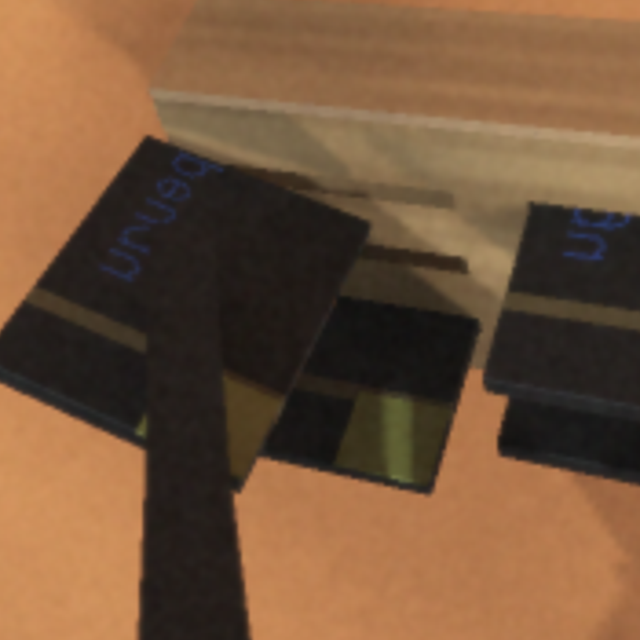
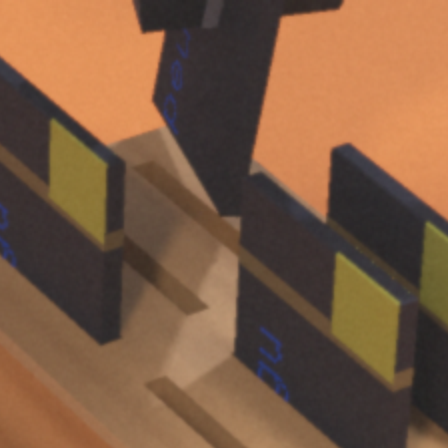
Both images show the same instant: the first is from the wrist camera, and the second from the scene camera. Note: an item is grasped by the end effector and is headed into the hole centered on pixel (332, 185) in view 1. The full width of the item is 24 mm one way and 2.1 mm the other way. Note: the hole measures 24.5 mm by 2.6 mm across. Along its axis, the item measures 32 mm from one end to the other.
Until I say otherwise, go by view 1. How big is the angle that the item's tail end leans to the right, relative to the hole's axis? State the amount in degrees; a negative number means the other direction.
-5

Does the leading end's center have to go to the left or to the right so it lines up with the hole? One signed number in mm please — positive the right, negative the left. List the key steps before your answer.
Leading end at [256, 183], hole at [332, 185]
Gap along the axis ≈ 2.8 mm
Pushed straight in, it lands at [265, 162]
Its miss has a component of 70.5 px to the left
Scale that way ≈ 10.19 px/mm
Offset = 70.5 / 10.19 = 6.9 mm
Final answer: 6.9

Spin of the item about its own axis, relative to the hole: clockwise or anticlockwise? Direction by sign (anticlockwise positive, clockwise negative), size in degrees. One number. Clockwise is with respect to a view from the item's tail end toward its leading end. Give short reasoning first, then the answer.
Across its leading end, its midline runs from [146, 140] to [371, 228]
Matched to the hole, that would run from [148, 169] to [372, 199]
So it's rolled about 18° clockwise
Final answer: -18

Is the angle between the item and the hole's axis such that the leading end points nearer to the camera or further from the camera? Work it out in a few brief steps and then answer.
Leading end at [256, 183]
30 mm back along its center line: [117, 407]
If it were straight, that would be at [134, 448]
The difference has a component of 23.9 px nearer to the camera
At about 5.23 px/mm, that's 23.9 / 5.23 = 4.6 mm
Its tail end leans asin(4.6 / 30) = 9° that way, so its leading end points further from the camera
Final answer: further
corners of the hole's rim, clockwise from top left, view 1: [216, 163], [452, 192], [456, 210], [223, 180]
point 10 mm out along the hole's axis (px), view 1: [299, 265]
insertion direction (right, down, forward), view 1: [0.38, -0.66, 0.65]
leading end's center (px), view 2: [194, 159]
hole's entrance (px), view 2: [211, 221]
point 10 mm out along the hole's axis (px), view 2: [215, 132]
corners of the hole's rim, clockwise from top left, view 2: [131, 167], [153, 159], [295, 278], [272, 286]
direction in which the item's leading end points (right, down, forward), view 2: [-0.16, 0.84, 0.52]
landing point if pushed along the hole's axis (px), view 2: [193, 183]
